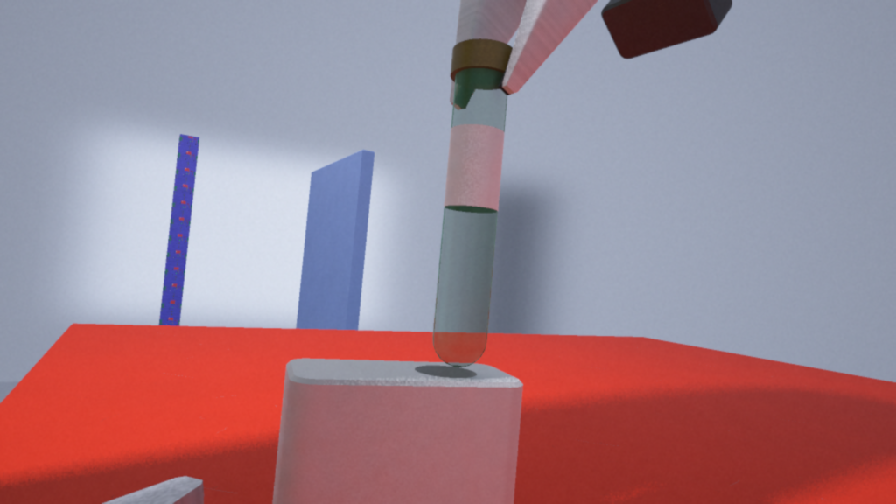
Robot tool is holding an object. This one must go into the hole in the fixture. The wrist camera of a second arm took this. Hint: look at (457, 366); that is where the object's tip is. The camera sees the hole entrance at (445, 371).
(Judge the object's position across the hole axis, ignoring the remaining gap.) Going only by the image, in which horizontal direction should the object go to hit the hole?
Leftward
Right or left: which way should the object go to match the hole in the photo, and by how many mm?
Left, 4.0 mm
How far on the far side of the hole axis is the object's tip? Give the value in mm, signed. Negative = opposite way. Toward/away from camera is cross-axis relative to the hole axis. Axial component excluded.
-3.1
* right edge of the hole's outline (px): (477, 374)
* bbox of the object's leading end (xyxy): [452, 365, 462, 367]
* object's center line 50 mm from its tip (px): (469, 226)
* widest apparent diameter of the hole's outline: 63 px
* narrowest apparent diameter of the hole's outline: 12 px
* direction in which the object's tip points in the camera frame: [-0.09, 1.00, -0.04]
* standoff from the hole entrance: 2.7 mm
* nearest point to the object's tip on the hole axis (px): (446, 363)
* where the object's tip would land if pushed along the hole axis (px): (456, 374)
